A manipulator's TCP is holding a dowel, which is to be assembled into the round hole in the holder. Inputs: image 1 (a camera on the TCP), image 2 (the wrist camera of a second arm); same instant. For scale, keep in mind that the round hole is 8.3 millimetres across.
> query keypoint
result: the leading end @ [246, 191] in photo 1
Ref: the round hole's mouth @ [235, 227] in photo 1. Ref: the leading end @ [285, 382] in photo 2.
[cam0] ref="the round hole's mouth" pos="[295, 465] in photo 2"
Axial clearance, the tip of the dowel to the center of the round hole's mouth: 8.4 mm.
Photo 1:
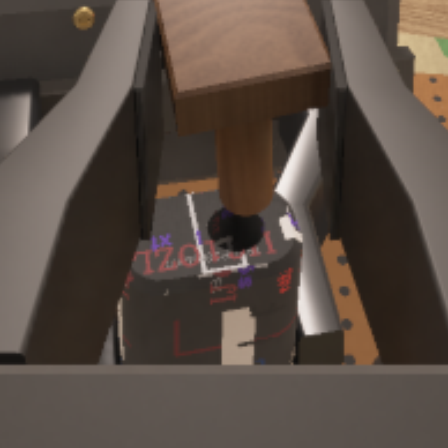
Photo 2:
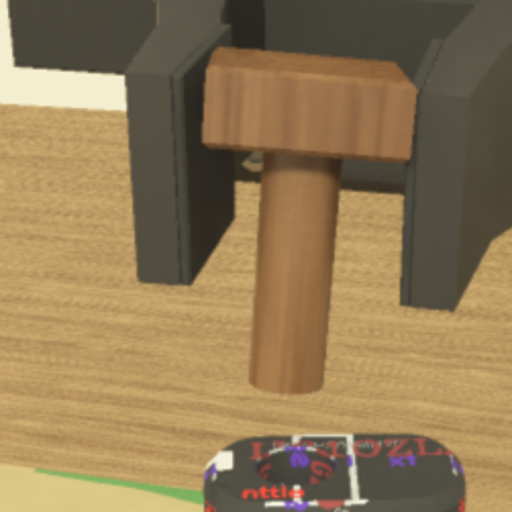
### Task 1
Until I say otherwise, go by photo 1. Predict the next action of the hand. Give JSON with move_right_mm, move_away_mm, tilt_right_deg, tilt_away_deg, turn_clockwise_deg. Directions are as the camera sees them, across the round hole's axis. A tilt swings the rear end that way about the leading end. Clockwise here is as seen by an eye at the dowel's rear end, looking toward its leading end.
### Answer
{"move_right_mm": -1.2, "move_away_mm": 1.5, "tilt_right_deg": 3, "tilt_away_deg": 8, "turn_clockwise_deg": 0}
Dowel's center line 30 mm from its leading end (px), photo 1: [238, 28]
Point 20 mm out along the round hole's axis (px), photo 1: [240, 116]
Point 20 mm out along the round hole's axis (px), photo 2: [292, 278]
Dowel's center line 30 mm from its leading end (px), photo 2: [309, 72]
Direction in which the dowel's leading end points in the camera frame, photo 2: [-0.09, 0.94, 0.34]
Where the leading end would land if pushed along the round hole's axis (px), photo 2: [287, 457]
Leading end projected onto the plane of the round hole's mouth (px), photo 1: [244, 236]
